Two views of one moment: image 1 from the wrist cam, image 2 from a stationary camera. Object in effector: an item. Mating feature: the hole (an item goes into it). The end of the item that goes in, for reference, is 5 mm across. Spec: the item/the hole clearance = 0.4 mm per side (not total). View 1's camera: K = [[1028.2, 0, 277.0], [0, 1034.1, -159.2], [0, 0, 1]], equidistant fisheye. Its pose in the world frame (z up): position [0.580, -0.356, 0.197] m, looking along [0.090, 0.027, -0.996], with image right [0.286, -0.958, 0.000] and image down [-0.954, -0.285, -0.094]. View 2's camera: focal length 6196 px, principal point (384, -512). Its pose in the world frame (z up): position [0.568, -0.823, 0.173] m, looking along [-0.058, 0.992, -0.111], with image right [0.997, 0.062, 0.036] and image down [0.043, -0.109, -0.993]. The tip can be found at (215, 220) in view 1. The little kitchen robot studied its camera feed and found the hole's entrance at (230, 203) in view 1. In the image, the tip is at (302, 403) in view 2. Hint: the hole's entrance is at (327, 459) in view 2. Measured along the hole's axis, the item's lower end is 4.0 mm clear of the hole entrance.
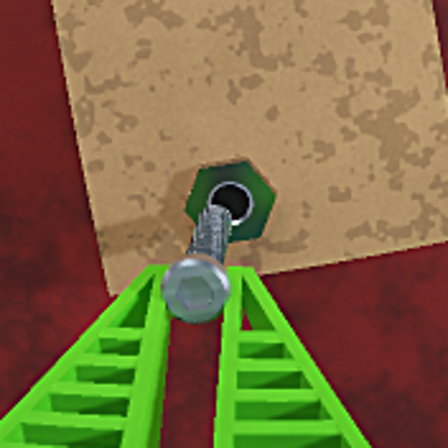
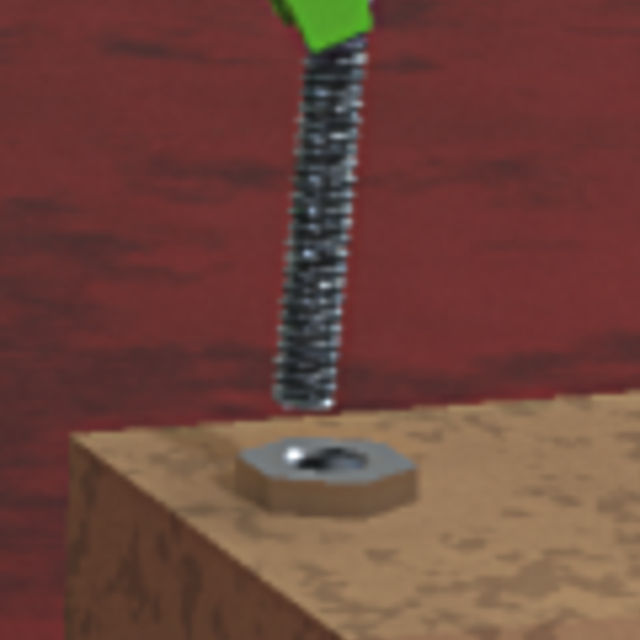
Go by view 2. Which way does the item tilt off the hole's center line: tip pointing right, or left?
left
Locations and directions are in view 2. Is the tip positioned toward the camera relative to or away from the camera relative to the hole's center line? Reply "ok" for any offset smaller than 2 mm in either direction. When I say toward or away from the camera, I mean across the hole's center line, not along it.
ok
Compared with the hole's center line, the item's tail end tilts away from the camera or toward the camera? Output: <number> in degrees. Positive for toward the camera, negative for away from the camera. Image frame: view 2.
-1
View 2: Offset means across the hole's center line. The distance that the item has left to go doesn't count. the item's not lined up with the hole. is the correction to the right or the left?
to the right
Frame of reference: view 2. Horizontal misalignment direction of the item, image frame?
left
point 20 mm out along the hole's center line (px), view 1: (223, 241)
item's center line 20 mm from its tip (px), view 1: (206, 253)
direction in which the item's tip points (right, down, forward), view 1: [0.00, 0.15, 0.99]
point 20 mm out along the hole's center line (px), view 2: (336, 203)
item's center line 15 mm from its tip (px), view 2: (320, 211)
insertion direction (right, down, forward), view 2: [-0.04, 0.99, 0.11]
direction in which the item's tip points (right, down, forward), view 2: [-0.09, 0.99, 0.10]
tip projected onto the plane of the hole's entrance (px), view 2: (301, 453)
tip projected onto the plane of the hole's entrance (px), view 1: (217, 213)
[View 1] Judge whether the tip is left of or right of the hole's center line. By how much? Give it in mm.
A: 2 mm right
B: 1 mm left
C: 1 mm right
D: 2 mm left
D
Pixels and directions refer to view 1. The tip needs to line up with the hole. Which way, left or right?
right
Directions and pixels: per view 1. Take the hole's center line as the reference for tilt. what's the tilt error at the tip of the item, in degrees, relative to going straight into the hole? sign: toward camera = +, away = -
-3°
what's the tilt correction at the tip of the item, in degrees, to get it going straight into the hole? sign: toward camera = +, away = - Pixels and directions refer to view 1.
+3°
